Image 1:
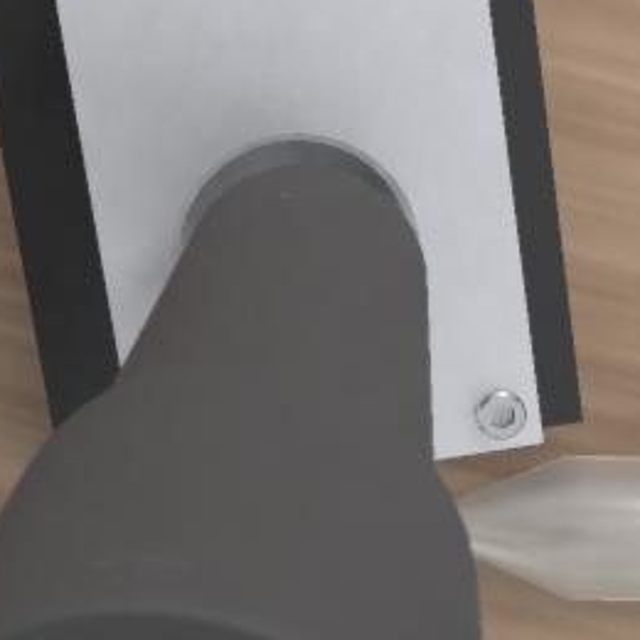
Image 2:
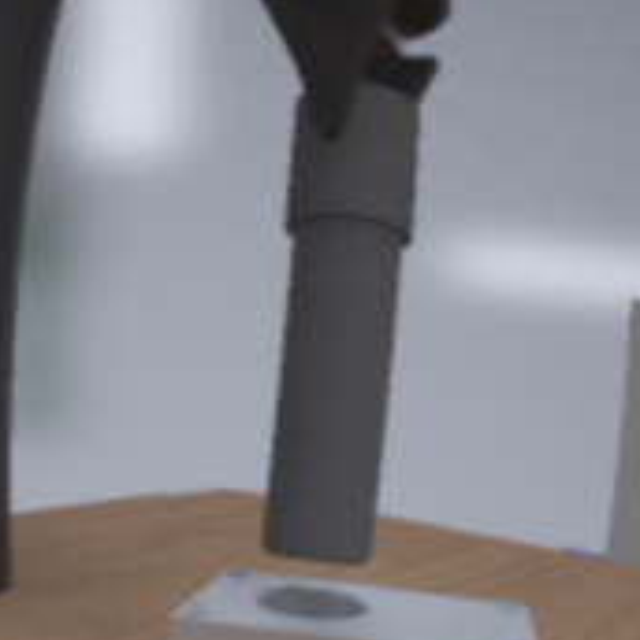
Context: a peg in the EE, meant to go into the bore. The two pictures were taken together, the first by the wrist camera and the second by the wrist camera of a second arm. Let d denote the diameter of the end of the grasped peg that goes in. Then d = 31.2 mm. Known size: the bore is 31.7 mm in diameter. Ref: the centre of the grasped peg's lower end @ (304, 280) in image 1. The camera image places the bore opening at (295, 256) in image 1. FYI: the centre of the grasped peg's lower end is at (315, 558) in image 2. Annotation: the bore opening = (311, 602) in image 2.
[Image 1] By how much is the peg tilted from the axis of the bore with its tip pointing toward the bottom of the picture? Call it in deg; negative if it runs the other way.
0
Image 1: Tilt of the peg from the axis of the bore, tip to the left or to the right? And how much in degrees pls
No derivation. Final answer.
9° right
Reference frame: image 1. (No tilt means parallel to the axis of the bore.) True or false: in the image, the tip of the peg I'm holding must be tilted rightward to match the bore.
False
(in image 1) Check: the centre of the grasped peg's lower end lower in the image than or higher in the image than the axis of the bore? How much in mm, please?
0 mm
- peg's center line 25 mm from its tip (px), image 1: (292, 335)
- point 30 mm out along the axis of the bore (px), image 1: (319, 316)
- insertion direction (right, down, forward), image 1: [0.00, -0.21, 0.98]
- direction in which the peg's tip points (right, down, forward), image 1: [0.16, -0.21, 0.97]
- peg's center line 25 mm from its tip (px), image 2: (325, 470)
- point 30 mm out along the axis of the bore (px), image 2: (319, 497)
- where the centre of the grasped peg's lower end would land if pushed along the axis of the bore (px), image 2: (311, 601)
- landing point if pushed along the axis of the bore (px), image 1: (295, 256)
